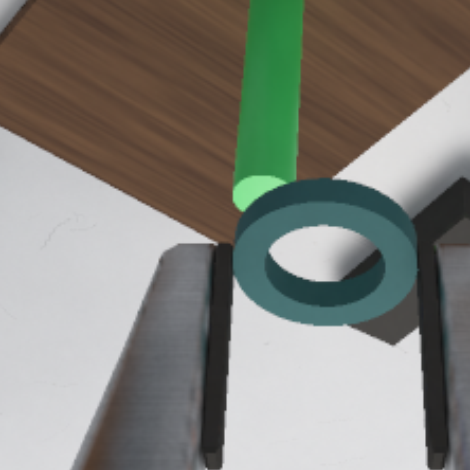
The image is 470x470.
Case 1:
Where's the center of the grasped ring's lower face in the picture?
x=325, y=242
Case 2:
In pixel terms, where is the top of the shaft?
x=263, y=197
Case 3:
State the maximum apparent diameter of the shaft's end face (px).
63 px
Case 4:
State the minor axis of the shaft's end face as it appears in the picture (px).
42 px
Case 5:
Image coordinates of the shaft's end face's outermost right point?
x=294, y=198
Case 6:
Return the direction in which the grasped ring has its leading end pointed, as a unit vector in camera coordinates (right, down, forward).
[0.02, -0.76, 0.65]
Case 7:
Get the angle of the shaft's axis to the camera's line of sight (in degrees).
47°
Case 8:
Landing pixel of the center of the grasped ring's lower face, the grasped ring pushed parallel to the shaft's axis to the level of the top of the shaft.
x=327, y=176
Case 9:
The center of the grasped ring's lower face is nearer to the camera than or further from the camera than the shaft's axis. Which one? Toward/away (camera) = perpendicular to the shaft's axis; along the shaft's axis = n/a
nearer
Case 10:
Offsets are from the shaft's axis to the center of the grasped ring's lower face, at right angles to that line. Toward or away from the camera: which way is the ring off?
Toward the camera
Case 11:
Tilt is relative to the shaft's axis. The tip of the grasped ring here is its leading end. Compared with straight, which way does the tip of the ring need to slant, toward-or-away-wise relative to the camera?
Toward the camera
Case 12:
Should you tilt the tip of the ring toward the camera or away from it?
toward
